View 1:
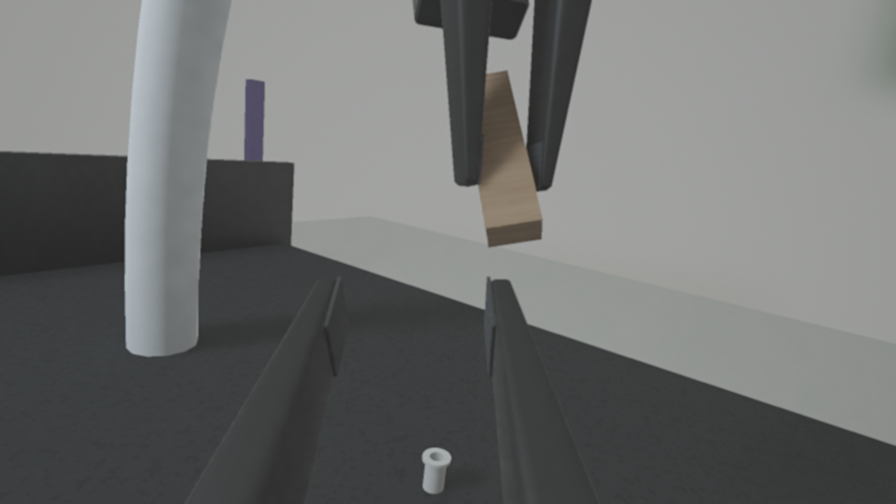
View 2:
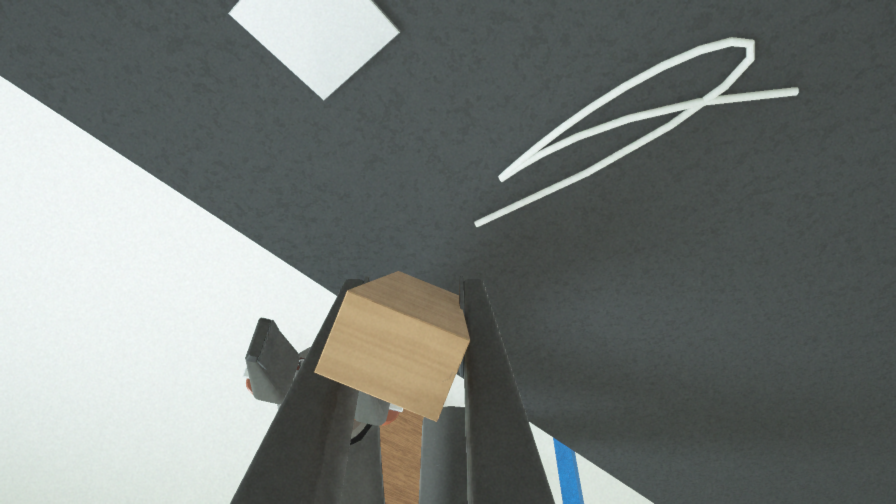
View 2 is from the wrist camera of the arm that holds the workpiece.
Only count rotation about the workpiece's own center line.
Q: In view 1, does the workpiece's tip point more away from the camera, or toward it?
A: Toward
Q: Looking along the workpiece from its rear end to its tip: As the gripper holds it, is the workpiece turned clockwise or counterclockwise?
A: Clockwise
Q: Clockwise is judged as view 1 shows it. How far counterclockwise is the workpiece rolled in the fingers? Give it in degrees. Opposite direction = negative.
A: 22
